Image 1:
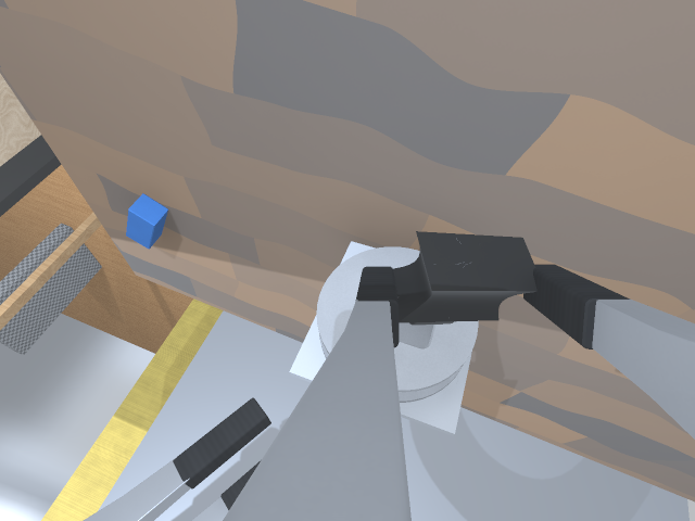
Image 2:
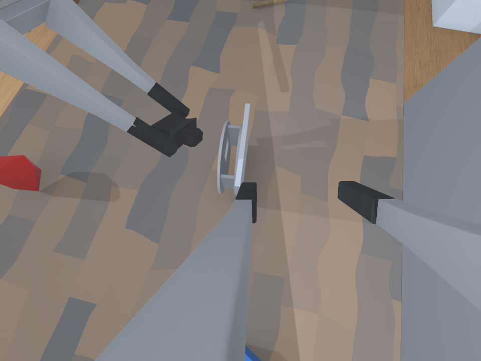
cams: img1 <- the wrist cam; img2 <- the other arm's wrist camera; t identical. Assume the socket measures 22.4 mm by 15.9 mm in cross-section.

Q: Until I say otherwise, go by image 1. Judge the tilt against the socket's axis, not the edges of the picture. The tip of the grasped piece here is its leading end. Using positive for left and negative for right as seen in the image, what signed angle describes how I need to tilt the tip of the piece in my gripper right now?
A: -18.3°
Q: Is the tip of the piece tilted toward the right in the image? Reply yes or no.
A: no
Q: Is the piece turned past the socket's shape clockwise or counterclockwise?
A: counterclockwise
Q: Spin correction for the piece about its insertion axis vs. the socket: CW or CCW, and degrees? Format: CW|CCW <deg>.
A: CW 29.6
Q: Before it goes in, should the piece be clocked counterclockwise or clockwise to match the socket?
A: clockwise
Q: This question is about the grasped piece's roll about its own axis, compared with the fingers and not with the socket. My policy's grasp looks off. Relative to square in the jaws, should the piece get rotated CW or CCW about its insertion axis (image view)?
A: CW
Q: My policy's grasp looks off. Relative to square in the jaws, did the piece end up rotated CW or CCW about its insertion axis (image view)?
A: CCW
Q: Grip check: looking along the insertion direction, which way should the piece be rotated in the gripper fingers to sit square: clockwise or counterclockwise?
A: Clockwise
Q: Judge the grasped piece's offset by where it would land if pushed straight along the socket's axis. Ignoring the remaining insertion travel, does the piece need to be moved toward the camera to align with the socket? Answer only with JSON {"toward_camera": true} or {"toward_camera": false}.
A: {"toward_camera": false}
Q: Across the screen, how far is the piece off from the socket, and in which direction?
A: 5 mm to the right
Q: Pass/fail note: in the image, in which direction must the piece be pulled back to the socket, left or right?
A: Left
